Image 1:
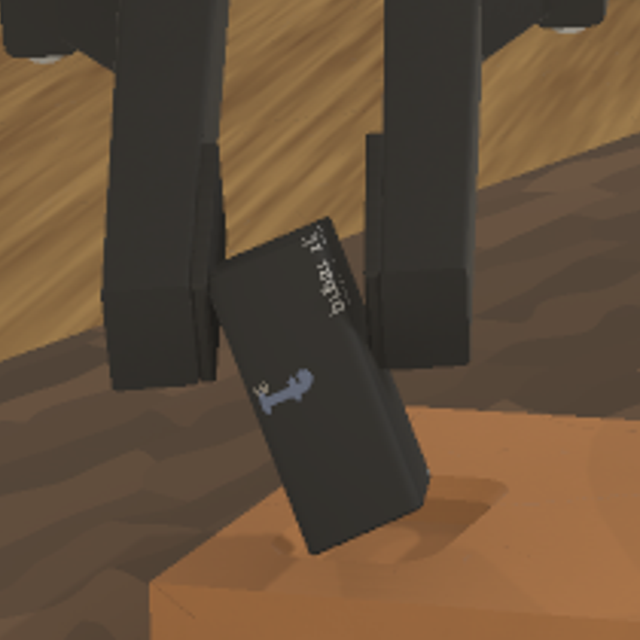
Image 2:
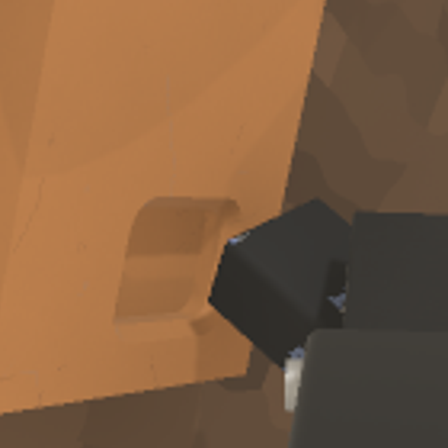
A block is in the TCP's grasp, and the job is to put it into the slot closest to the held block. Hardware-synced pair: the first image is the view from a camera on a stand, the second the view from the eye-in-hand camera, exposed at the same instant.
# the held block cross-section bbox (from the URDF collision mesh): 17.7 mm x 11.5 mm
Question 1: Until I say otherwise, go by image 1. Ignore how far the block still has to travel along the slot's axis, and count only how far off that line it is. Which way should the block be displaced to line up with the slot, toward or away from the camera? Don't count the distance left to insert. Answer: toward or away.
away
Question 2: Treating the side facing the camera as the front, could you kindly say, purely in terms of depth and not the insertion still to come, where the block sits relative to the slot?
In front of it
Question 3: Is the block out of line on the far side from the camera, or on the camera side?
On the camera side, 11.7 mm.
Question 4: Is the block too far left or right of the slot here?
left
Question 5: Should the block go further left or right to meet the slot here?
right
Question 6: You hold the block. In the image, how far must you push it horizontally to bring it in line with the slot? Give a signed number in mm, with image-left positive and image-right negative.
-1.9 mm
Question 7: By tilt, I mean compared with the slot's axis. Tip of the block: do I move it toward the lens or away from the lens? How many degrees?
Away from the lens, 11°
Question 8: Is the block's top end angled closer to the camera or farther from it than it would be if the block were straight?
It's angled farther from the camera.
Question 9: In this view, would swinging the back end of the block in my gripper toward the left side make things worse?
Yes
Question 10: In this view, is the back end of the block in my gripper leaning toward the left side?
Yes
